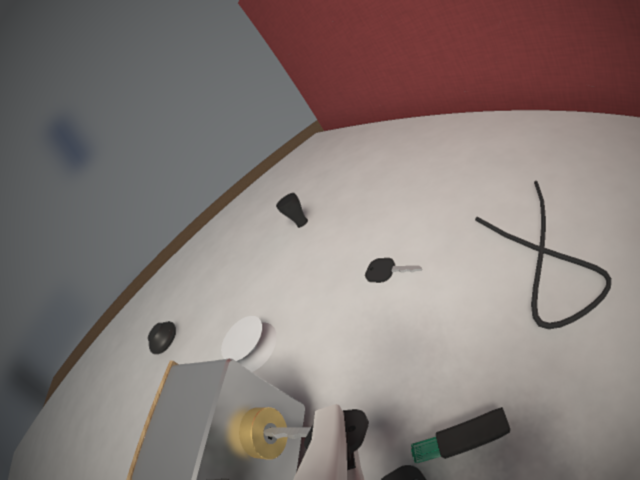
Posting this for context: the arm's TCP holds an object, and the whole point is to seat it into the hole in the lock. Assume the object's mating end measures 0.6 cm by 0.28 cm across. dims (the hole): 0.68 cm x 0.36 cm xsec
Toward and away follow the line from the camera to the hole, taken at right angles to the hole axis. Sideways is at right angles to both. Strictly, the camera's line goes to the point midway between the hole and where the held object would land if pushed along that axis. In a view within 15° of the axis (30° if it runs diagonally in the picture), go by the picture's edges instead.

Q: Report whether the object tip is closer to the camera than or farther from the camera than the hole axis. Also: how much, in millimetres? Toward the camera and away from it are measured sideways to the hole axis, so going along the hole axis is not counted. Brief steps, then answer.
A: Leading end at (265, 432), hole at (270, 433)
Gap along the axis ≈ 0.2 mm
Pushed straight in, it lands at (265, 432)
Its miss has a component of 5.8 px closer to the camera
Scale that way ≈ 1.27 px/mm
Offset = 5.8 / 1.27 = 4.6 mm
So: Closer, 4.6 mm
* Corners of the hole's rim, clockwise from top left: (269, 426), (274, 428), (271, 440), (267, 438)
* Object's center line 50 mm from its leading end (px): (355, 431)
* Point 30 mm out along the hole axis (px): (320, 433)
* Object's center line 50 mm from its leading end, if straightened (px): (355, 431)
